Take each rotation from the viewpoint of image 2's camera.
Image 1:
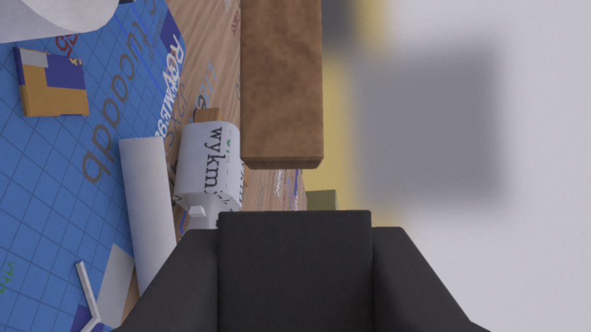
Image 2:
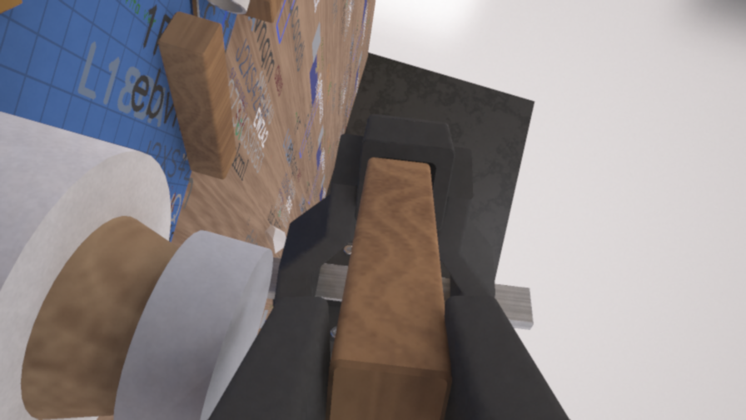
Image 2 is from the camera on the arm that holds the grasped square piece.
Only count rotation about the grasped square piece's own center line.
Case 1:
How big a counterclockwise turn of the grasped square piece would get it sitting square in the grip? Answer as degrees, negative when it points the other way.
7

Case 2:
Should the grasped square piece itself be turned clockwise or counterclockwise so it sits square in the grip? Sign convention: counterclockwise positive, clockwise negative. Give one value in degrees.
7
